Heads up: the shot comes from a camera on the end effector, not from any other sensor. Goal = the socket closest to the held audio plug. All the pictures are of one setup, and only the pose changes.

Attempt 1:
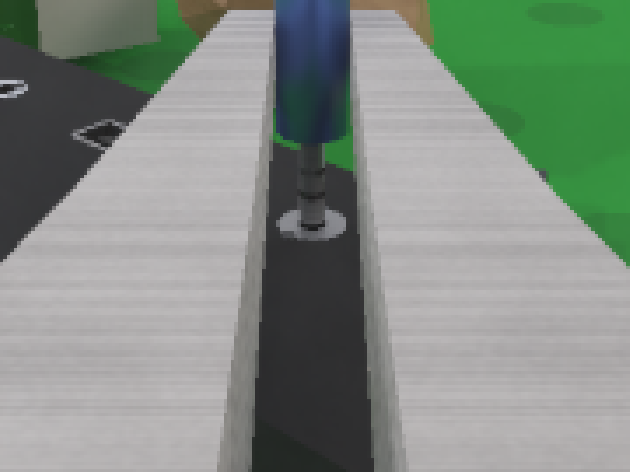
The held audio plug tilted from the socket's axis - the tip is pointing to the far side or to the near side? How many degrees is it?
0°

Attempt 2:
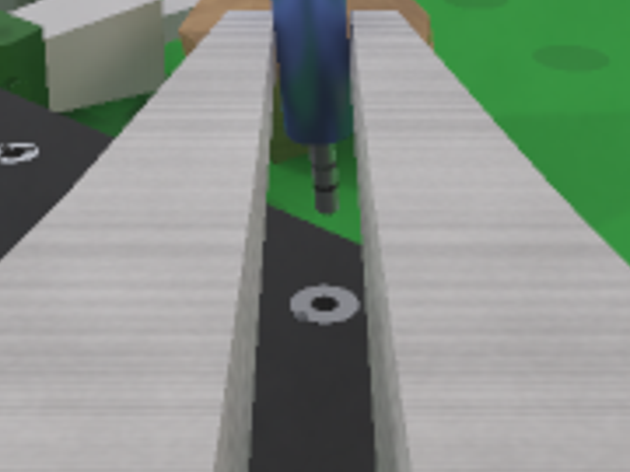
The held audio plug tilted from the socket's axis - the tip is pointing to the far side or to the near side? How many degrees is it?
8° to the far side

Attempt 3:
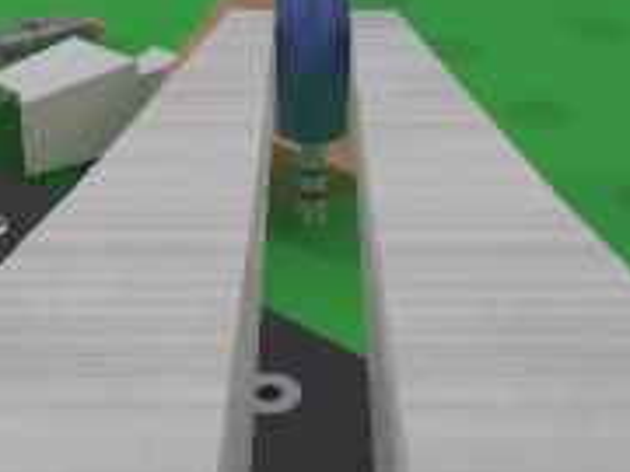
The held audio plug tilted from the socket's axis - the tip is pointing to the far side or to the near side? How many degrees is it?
0°

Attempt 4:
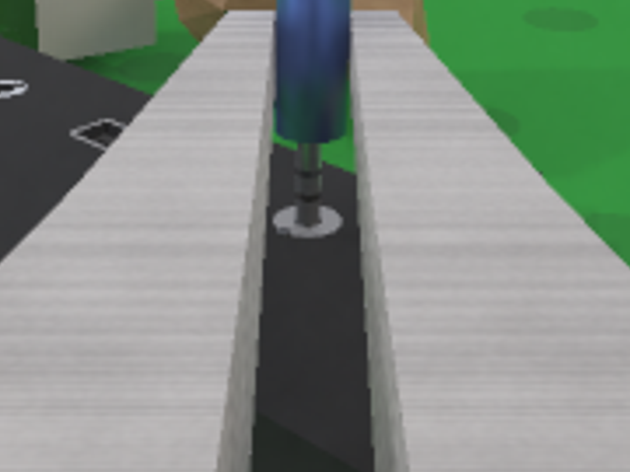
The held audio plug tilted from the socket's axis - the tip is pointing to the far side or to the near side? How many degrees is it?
2° to the near side

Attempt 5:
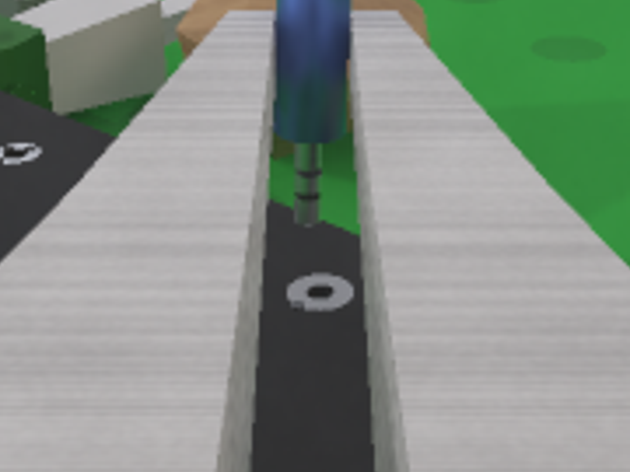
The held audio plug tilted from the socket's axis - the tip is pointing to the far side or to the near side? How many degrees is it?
1° to the near side

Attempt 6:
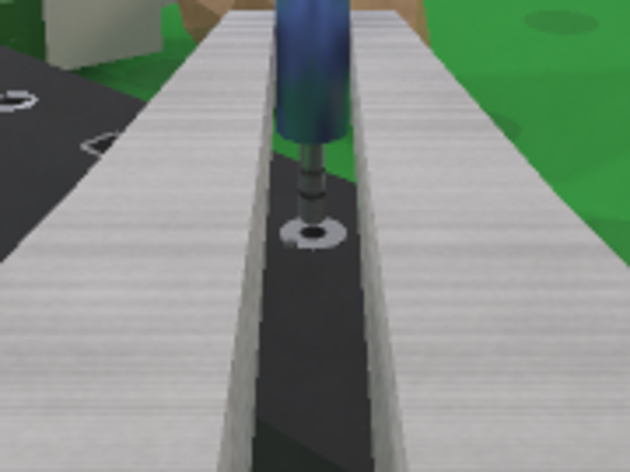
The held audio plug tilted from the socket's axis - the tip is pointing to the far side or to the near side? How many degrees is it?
0°

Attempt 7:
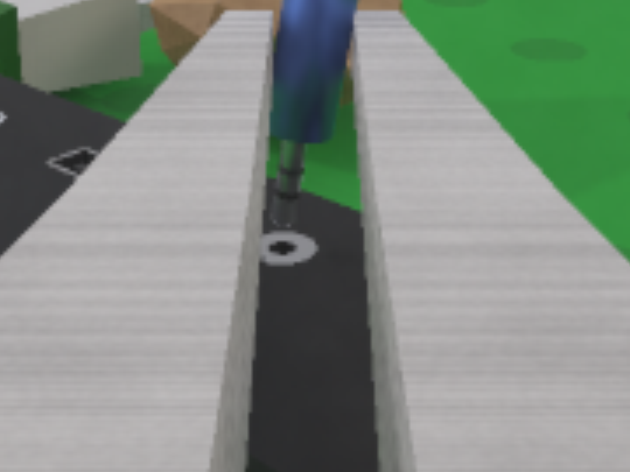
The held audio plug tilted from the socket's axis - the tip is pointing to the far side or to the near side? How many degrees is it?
0°

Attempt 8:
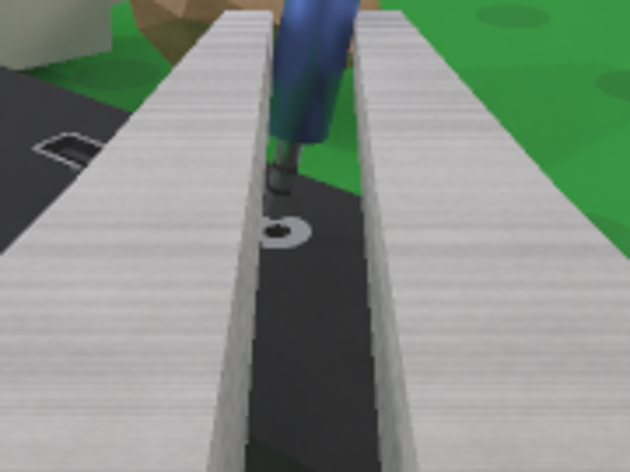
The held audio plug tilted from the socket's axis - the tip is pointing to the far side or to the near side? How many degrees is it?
2° to the far side
